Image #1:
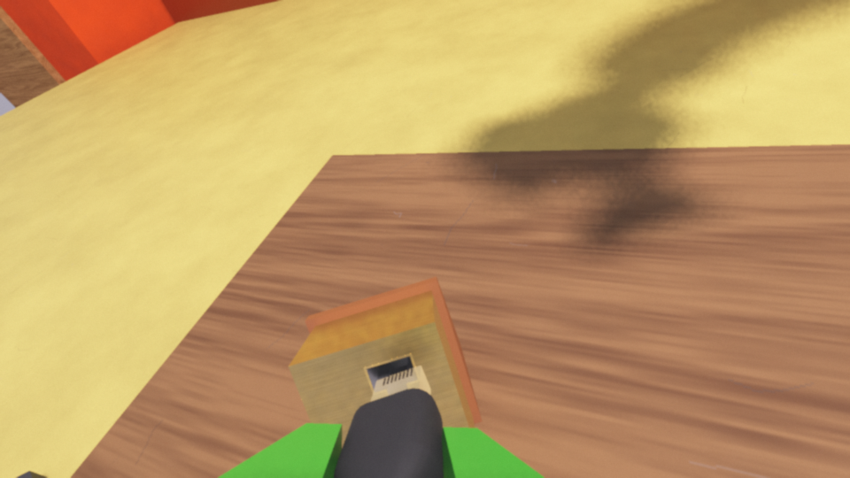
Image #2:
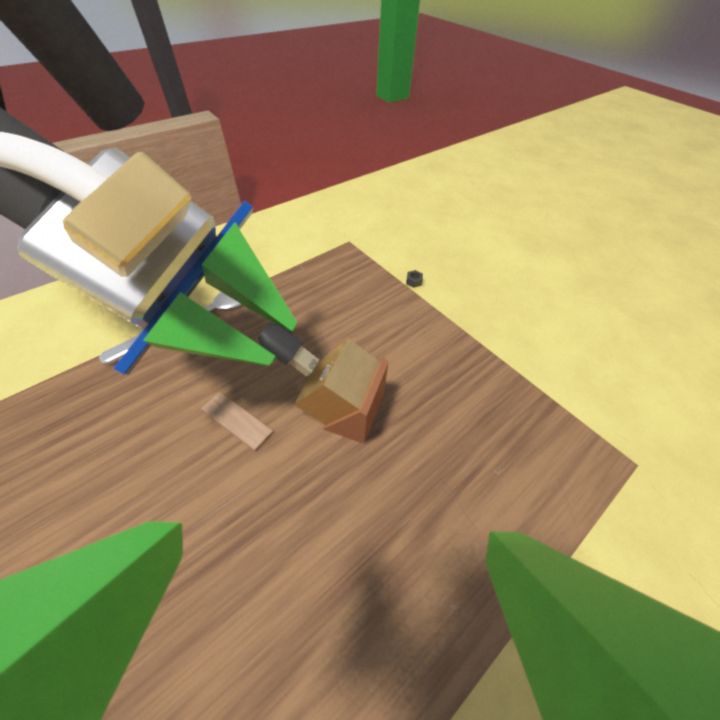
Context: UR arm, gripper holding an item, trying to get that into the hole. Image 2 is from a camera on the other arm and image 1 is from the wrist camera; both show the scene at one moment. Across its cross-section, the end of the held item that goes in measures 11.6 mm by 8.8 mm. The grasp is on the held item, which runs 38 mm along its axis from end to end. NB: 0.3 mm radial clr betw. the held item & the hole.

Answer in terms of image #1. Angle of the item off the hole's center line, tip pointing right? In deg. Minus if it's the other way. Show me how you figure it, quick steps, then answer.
Tip at [403, 384]
30 mm back along its center line: [389, 472]
If it were straight, that would be at [397, 475]
The difference has a component of 8.2 px left
At about 5.82 px/mm, that's 8.2 / 5.82 = 1.4 mm
Its back end leans asin(1.4 / 30) = 3° that way, so its tip points right
=> 3
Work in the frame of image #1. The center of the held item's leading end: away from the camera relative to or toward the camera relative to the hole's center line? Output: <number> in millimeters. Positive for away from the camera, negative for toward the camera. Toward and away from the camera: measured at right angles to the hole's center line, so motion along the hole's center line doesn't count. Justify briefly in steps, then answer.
Image #1: tip at [403, 384], hole at [392, 374]
Image #2: tip at [313, 368], hole at [325, 371]
Let g be the gap along the axis, d the offset away from image #1's camera, and s the offset to the right in image #1
s ≈ 3.2 mm
In image #1 it looks 2.0 mm out along the axis: 0.47 g + 0.88 d - 0.03 s = 2.0
In image #2 it looks 7.9 mm out along the axis: 0.98 g + 0.2 d - 0.03 s = 7.9
Solving: g = 8.6 mm, d = -2.2 mm
=> -2.2
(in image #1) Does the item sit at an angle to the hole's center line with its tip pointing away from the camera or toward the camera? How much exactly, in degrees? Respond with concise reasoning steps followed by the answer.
If it were straight, the item would be seen about 29° from end-on
It's seen about 29° from end-on
Its back end leans 29 - 29 = 0°
=> 0°
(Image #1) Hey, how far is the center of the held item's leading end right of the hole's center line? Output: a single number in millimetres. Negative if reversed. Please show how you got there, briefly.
Tip at [403, 384], hole at [392, 374]
Gap along the axis ≈ 8.6 mm
Pushed straight in, it lands at [405, 367]
Its miss has a component of 12.1 px right
Scale that way ≈ 3.77 px/mm
Offset = 12.1 / 3.77 = 3.2 mm
=> 3.2
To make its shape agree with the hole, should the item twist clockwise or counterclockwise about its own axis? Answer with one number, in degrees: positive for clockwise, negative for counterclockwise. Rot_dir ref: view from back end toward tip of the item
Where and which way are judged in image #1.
4
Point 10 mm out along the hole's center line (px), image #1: [389, 394]
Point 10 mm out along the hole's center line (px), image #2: [313, 362]
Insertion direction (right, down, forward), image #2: [0.77, 0.57, 0.29]
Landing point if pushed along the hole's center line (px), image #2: [323, 375]
